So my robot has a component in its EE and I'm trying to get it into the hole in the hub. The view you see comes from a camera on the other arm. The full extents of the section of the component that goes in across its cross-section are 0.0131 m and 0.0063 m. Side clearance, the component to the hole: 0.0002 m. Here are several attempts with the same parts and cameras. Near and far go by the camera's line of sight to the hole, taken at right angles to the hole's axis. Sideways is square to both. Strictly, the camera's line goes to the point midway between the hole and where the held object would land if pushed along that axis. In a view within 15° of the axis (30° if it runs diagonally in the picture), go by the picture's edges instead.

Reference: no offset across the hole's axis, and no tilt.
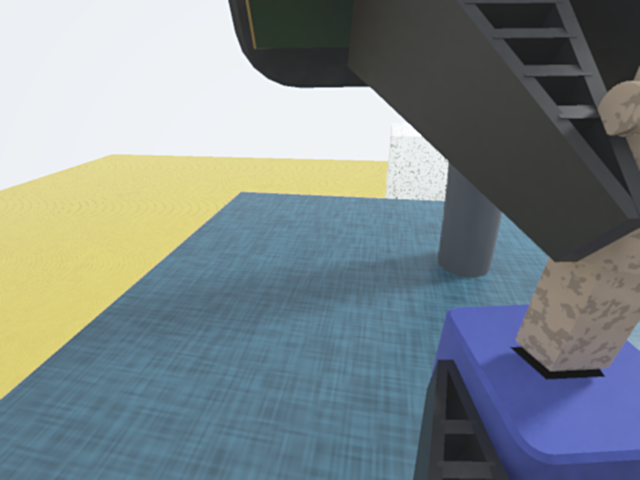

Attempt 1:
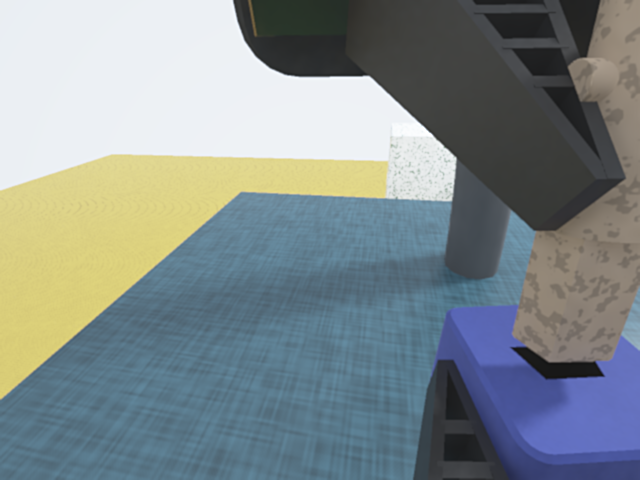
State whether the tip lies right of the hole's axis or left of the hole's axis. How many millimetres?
Left, 0.4 mm
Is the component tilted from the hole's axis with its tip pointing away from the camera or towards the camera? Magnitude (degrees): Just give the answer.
Towards, 6°
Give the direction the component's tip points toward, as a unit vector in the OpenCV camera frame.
[0.02, 0.94, 0.34]
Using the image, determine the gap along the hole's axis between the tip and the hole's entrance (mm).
4.2 mm

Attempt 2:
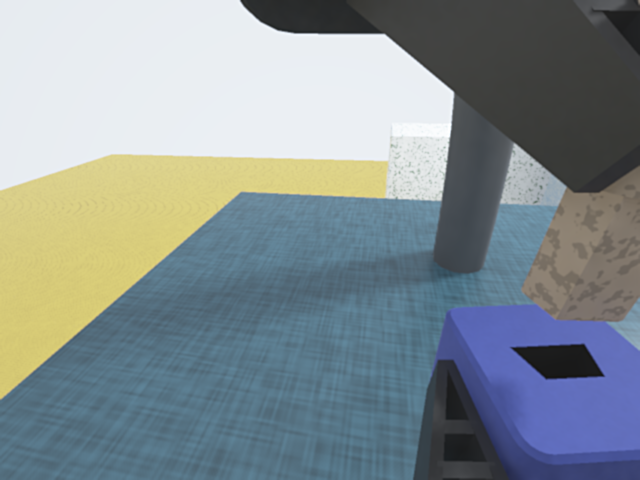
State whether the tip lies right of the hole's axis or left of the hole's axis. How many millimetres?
Left, 1.6 mm
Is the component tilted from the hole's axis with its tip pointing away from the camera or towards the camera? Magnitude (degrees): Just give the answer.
Away, 1°
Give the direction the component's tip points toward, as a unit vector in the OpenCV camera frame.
[0.00, 0.85, 0.52]
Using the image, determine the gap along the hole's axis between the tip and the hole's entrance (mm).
11.0 mm

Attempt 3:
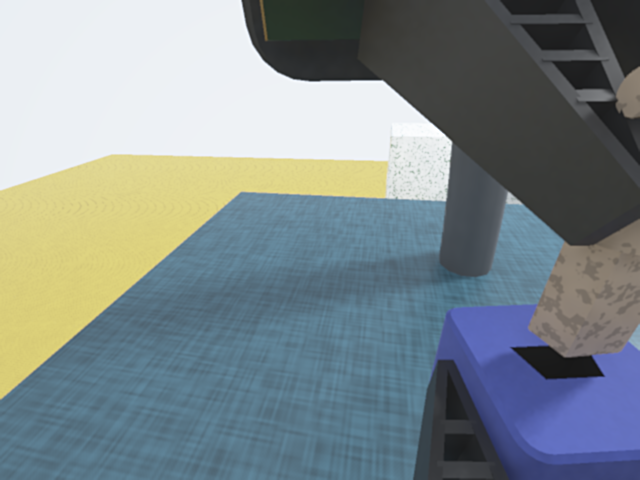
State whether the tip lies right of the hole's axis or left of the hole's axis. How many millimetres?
Right, 0.5 mm
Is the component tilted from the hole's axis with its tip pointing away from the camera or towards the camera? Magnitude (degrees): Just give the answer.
0°
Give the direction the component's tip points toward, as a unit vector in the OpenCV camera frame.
[0.01, 0.87, 0.49]
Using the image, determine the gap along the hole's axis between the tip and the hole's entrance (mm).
3.1 mm

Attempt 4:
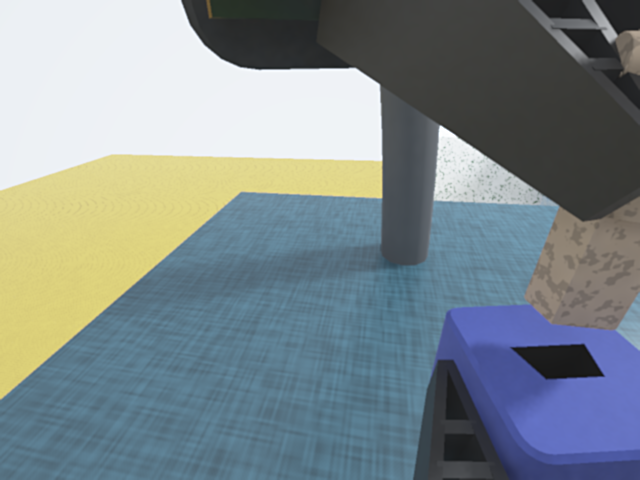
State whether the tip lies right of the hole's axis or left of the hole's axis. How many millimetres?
Left, 1.4 mm
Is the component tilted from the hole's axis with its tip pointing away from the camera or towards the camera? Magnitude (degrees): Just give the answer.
0°
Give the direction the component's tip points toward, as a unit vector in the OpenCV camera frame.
[0.01, 0.87, 0.49]
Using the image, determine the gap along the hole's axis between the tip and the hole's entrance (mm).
6.3 mm

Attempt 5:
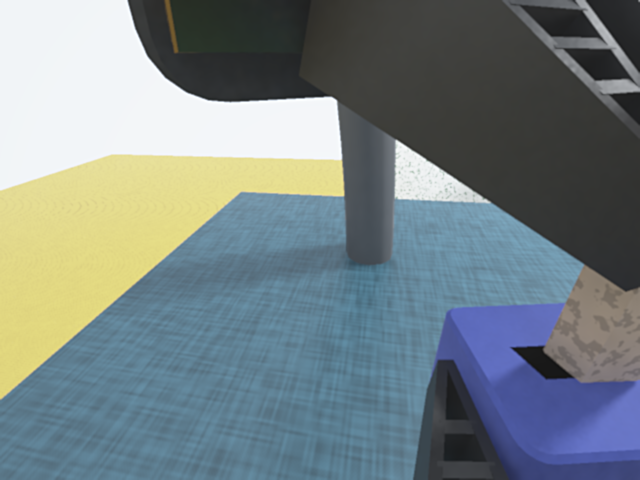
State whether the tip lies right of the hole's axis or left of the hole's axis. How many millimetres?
Right, 3.8 mm
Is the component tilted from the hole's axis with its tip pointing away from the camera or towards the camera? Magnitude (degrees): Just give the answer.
0°
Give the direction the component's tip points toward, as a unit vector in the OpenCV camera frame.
[0.01, 0.87, 0.49]
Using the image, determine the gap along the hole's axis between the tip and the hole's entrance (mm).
0.1 mm

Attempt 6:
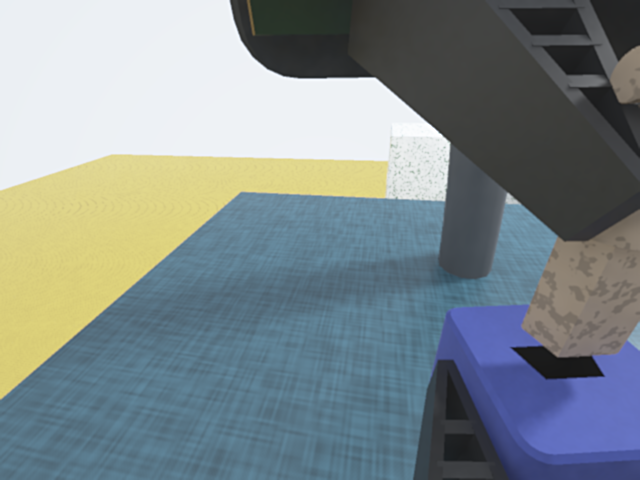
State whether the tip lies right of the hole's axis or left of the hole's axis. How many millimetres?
0.0 mm
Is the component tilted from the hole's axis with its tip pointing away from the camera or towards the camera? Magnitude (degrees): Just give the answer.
0°
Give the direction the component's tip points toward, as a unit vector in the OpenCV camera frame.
[0.01, 0.87, 0.49]
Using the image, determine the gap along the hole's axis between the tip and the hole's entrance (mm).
4.7 mm

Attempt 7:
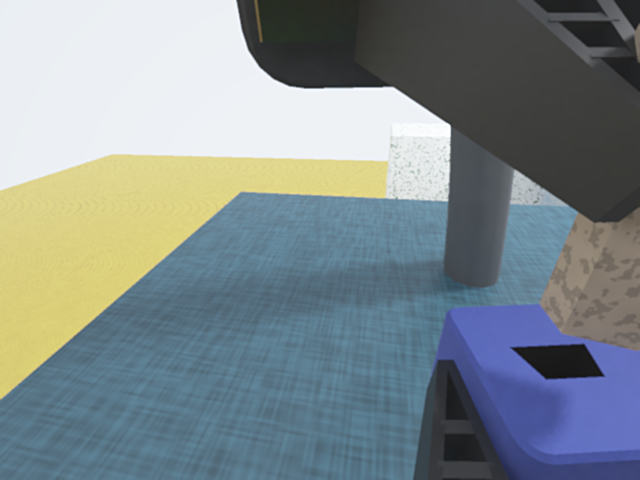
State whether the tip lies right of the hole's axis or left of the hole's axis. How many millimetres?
Right, 1.4 mm
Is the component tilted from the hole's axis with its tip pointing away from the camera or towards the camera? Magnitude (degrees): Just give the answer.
0°
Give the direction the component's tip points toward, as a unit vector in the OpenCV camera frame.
[0.01, 0.87, 0.49]
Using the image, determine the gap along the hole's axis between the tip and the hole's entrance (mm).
8.0 mm
